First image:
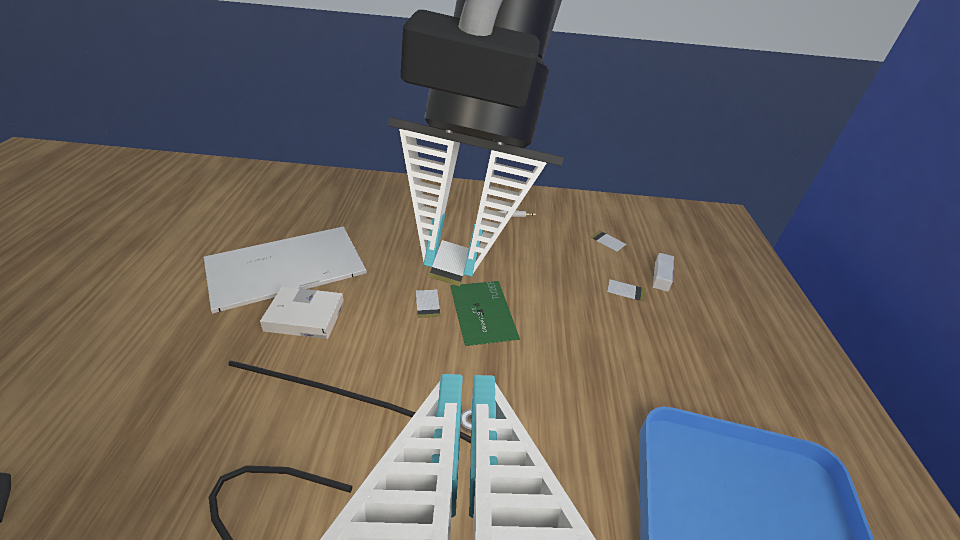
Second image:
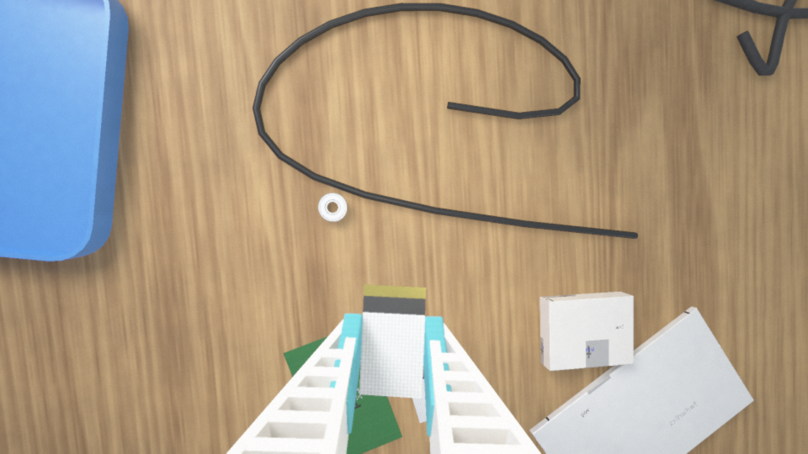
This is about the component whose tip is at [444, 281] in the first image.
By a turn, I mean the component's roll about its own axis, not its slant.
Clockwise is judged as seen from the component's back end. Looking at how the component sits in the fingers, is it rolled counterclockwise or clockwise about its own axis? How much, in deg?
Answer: counterclockwise, 4.8°
